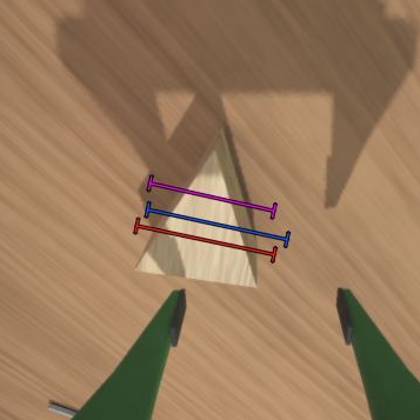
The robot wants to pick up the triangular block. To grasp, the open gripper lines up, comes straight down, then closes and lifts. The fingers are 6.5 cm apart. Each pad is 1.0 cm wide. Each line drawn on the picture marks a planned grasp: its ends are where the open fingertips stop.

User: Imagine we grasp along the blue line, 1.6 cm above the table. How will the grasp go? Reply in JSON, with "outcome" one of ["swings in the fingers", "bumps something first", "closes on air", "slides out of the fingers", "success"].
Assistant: {"outcome": "success"}
